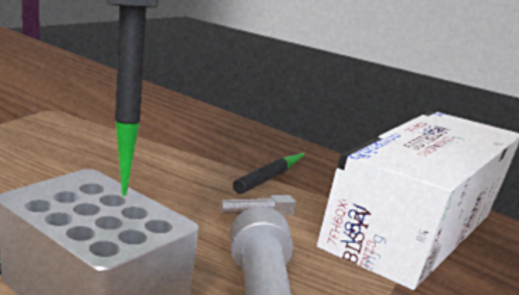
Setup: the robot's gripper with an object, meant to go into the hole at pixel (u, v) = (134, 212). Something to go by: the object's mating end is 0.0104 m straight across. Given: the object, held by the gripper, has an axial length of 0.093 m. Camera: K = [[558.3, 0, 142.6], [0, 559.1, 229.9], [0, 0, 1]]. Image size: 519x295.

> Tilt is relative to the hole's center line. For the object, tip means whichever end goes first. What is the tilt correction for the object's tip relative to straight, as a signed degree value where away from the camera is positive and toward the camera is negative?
+8.8°
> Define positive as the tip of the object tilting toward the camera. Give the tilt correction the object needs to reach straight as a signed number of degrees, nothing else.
-8.8
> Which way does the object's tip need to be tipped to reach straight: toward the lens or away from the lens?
Away from the lens, by 8.8°.
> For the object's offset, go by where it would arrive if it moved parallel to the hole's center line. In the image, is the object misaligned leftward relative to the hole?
Yes
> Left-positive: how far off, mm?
5 mm
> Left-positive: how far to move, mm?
-5 mm
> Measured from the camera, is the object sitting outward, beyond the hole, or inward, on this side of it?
Outward
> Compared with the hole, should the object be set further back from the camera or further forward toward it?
Further forward
